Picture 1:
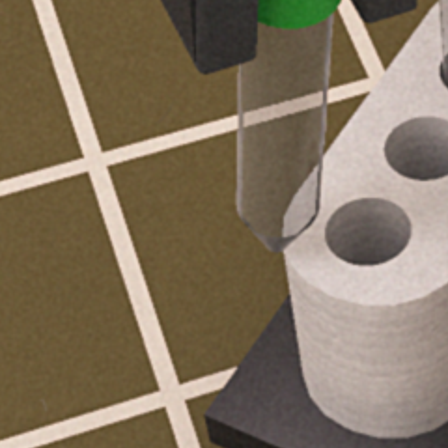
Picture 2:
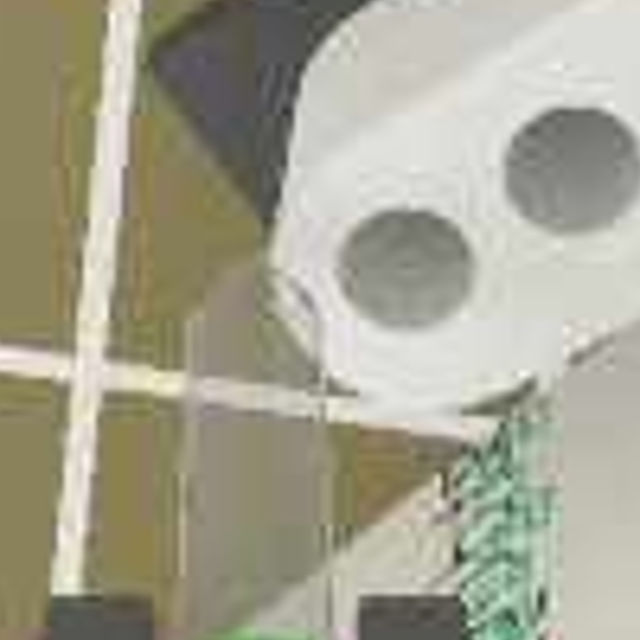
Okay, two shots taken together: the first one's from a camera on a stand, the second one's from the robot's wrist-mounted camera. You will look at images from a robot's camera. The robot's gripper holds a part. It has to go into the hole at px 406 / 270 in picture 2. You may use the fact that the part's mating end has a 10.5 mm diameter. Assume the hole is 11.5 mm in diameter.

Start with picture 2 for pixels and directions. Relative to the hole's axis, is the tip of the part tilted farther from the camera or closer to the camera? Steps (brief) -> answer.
If it were straight, the part would be seen about 27° from end-on
It's seen about 33° from end-on
Its tail end leans 33 - 27 = 6° farther from the camera, so its tip points closer to the camera
So: Closer
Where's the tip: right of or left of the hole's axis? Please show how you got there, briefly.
Tip at [255, 264], hole at [406, 270]
Gap along the axis ≈ 3.0 mm
Pushed straight in, it lands at [258, 248]
Its miss has a component of 149.4 px left
Scale that way ≈ 12.2 px/mm
Offset = 149.4 / 12.2 = 12.2 mm
So: Left
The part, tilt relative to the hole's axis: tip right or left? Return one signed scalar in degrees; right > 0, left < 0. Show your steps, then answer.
Tip at [255, 264]
30 mm back along its center line: [255, 494]
If it were straight, that would be at [220, 454]
The difference has a component of 38.9 px right
At about 14.24 px/mm, that's 38.9 / 14.24 = 2.7 mm
Its tail end leans asin(2.7 / 30) = 5° that way, so its tip points left
So: -5
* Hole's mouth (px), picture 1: [368, 231]
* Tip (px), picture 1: [276, 244]
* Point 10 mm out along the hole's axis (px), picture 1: [363, 184]
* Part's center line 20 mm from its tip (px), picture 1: [280, 154]
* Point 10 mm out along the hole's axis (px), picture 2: [403, 327]
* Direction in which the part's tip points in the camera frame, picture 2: [0.00, -0.56, 0.83]
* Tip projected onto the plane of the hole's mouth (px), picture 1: [278, 258]
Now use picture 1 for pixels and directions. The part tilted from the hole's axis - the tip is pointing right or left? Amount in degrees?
6° left
